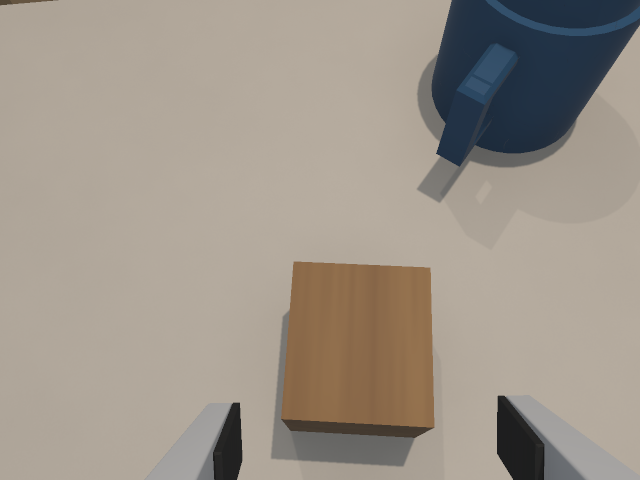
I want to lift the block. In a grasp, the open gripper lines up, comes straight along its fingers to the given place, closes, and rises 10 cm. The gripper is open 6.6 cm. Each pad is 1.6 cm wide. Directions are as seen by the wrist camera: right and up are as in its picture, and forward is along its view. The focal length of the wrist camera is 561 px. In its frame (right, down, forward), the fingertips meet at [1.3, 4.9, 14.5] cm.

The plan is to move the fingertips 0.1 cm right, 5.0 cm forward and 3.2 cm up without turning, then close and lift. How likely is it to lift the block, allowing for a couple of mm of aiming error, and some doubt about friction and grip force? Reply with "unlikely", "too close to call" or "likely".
too close to call
